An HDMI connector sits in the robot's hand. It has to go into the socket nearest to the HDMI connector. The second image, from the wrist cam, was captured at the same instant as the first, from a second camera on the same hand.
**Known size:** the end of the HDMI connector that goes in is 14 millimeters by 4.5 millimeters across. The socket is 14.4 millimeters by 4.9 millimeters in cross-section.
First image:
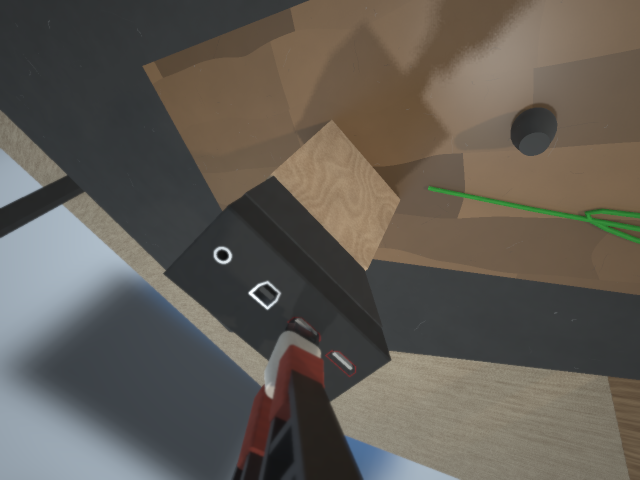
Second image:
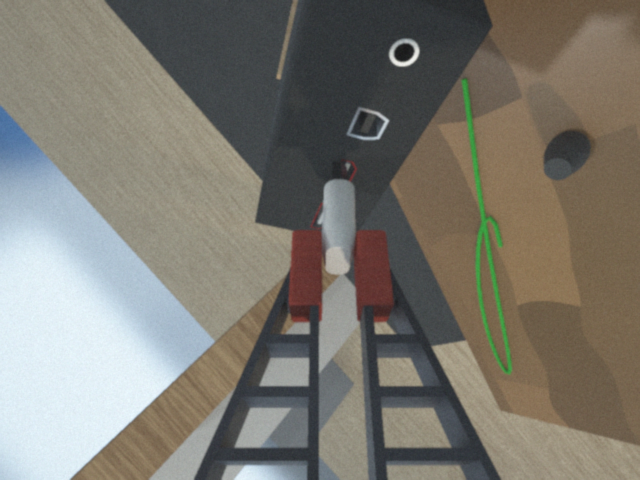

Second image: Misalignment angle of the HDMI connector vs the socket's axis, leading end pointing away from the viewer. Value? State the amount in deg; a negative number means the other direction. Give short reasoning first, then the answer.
If it were straight, the HDMI connector would be seen about 48° from end-on
It's seen about 41° from end-on
Its rear end leans 48 - 41 = 7° toward the viewer, so its leading end points away from the viewer
=> 7
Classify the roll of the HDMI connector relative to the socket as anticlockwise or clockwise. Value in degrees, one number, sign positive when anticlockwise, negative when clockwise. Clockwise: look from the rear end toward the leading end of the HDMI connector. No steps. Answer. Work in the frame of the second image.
16
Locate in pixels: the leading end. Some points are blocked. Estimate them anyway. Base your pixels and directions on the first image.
(303, 332)
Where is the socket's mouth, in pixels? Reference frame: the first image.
(306, 329)
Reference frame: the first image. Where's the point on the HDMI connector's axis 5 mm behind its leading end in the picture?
(301, 340)
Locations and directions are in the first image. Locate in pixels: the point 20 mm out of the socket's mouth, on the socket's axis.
(302, 367)
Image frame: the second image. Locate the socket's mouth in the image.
(342, 177)
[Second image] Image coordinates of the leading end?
(339, 179)
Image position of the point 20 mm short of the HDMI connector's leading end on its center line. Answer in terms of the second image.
(338, 226)
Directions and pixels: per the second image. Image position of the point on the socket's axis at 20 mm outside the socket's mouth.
(340, 230)
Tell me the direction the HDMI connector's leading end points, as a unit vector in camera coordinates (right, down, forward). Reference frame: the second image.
[0.04, -0.76, 0.65]
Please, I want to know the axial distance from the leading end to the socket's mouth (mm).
1.0
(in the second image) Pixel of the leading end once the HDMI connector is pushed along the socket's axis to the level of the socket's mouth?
(339, 176)
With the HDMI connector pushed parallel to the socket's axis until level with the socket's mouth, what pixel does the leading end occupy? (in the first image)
(303, 331)
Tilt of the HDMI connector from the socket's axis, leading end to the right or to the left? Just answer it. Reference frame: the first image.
right
